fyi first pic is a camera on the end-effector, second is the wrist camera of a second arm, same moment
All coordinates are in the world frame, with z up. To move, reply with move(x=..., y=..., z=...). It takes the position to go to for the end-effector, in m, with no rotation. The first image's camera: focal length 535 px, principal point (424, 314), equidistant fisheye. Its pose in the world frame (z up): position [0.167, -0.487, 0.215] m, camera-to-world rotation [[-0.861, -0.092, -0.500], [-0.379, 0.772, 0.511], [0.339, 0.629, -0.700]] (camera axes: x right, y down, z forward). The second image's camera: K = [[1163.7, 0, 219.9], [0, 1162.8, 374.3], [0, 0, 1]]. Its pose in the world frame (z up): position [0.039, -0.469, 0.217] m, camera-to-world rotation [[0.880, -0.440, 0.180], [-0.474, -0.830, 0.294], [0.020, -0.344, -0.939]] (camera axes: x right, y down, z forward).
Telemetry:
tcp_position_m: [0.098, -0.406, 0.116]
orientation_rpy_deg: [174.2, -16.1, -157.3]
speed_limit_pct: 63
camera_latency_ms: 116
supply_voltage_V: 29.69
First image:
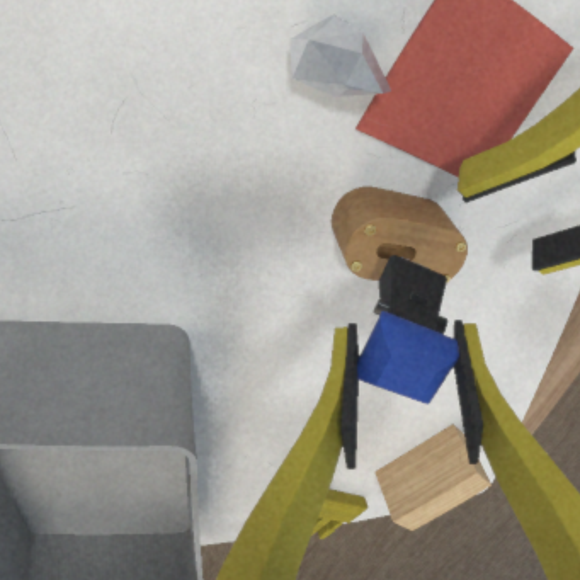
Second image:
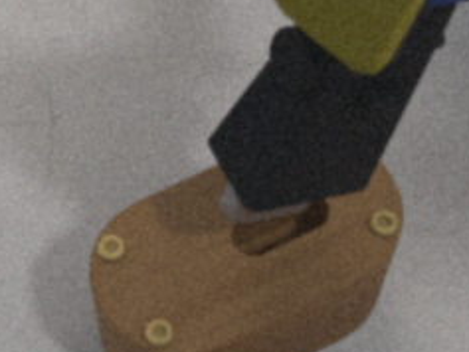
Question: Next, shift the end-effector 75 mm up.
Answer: move(x=0.098, y=-0.406, z=0.191)
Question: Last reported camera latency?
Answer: 116 ms
